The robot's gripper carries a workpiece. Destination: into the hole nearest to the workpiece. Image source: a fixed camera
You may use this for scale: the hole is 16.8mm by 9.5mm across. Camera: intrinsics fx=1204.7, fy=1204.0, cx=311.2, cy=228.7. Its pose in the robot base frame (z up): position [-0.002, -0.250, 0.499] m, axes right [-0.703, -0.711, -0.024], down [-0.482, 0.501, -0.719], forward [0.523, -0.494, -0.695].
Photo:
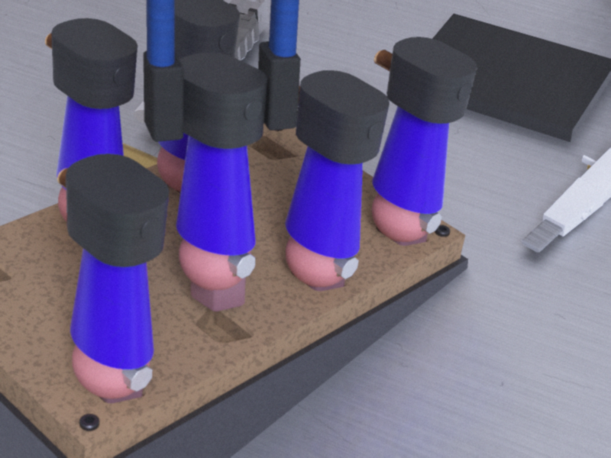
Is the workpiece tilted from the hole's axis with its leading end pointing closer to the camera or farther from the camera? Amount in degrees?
closer, 3.6°
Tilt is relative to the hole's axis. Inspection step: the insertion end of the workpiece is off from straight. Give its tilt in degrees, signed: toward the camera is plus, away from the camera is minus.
3.6°
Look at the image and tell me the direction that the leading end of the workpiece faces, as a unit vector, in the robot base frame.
[-0.09, 0.21, -0.97]
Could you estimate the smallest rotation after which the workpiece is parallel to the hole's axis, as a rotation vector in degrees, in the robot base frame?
[0, -5, -1]
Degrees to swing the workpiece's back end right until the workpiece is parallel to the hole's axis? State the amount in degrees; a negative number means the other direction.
3.5
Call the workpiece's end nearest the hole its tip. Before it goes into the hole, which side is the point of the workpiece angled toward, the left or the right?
It's angled toward the right.
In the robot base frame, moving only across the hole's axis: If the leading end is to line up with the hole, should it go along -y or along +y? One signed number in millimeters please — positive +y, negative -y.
2
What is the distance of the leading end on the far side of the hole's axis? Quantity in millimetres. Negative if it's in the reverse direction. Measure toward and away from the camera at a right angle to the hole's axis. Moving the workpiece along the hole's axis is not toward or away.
6
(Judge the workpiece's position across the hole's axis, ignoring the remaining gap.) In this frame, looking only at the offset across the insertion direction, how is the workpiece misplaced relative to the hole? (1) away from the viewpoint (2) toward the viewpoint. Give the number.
1
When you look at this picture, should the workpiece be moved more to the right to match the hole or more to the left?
right
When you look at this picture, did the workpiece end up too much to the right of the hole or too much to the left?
left
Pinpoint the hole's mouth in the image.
(220, 325)
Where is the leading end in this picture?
(214, 298)
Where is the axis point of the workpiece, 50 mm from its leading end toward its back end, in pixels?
(217, 141)
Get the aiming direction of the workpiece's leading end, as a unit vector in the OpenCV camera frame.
[-0.06, 0.85, 0.53]
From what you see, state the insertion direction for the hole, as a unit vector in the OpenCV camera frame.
[-0.12, 0.81, 0.58]
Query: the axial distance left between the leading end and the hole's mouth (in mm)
5 mm
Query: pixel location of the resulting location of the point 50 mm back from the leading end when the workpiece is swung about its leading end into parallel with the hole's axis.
(228, 148)
